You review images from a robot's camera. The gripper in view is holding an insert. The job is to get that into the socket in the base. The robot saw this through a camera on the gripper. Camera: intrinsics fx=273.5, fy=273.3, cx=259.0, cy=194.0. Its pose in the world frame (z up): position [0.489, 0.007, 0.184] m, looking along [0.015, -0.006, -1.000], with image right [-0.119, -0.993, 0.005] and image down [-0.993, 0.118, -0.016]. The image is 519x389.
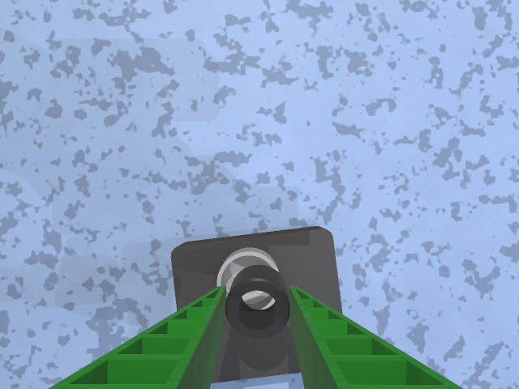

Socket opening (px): [248, 283]
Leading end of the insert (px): [259, 292]
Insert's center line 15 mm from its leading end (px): [257, 307]
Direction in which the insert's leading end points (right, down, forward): [0.05, -0.11, 0.99]
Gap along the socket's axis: 15.0 mm
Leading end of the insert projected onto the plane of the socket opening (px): [259, 283]
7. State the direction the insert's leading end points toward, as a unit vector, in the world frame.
[0.12, -0.07, -0.99]
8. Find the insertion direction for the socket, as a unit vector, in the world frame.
[0.00, 0.00, -1.00]
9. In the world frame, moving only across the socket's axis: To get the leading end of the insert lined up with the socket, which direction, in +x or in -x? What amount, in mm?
+x, 0.5 mm
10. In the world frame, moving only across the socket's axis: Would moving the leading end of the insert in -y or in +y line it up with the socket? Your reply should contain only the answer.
+y
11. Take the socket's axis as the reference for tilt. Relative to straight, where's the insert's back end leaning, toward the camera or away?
It's leaning away from the camera.
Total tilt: 8 degrees
